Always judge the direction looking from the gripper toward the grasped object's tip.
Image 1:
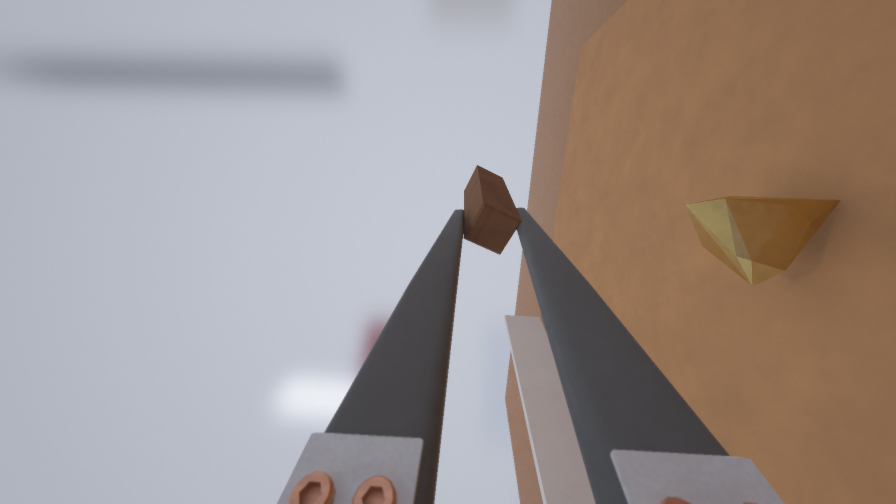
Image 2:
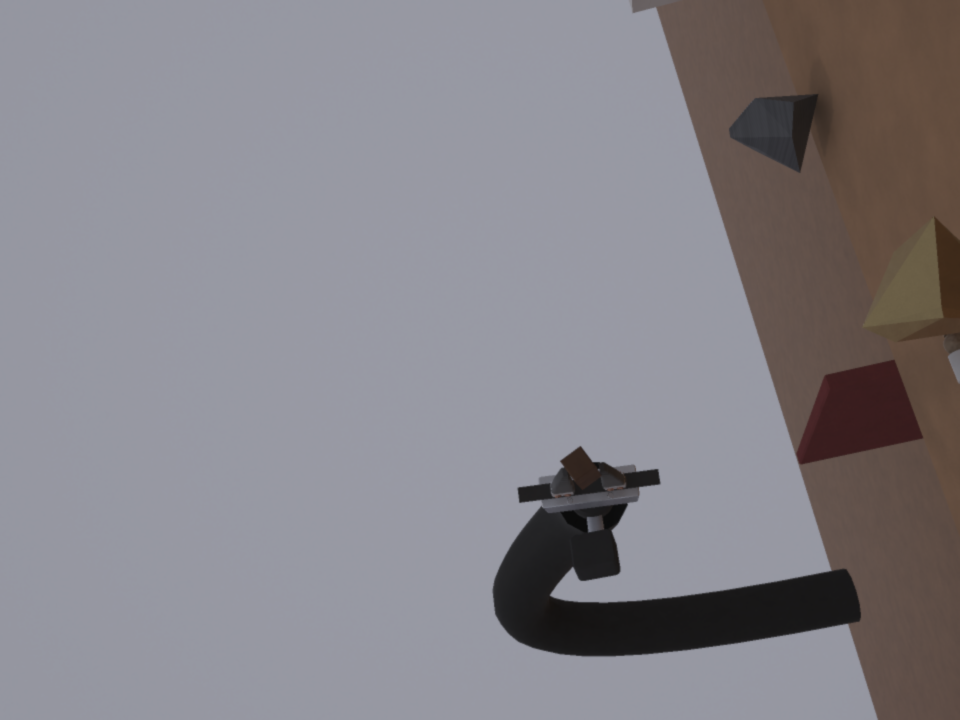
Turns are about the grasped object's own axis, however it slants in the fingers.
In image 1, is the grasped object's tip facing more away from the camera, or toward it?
away

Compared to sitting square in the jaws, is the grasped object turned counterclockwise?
no
